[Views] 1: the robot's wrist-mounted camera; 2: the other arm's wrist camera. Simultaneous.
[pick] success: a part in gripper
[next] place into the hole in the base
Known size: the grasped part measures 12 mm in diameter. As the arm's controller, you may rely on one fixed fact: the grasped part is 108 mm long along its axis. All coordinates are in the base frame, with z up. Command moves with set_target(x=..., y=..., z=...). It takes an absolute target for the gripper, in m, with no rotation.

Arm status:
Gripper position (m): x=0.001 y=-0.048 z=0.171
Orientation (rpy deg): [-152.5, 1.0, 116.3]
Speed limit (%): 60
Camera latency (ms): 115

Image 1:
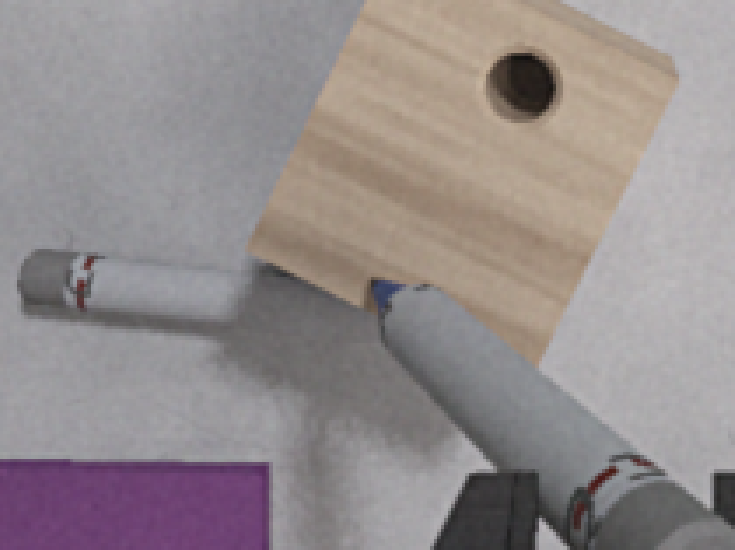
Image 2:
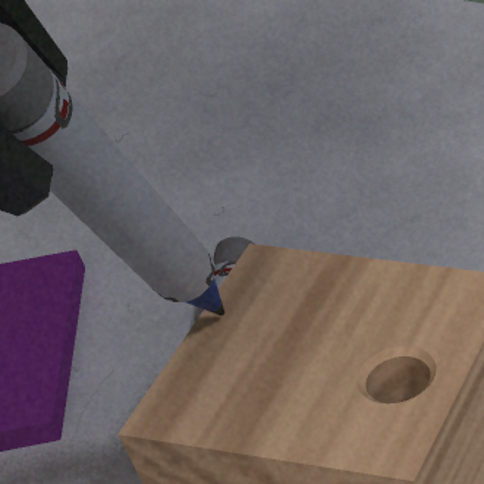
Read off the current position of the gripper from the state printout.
x=0.001 y=-0.048 z=0.171
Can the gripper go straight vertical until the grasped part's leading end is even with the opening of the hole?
set_target(x=0.001, y=-0.048, z=0.169)
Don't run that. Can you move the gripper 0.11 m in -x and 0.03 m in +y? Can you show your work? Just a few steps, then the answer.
Now at x=0.001 y=-0.048 z=0.171
Move by x=-0.110 y=0.030 z=0.000
x: 0.001 - 0.110 = -0.109
y: -0.048 + 0.030 = -0.018
z: 0.171 + 0.000 = 0.171
Answer: set_target(x=-0.109, y=-0.018, z=0.171)
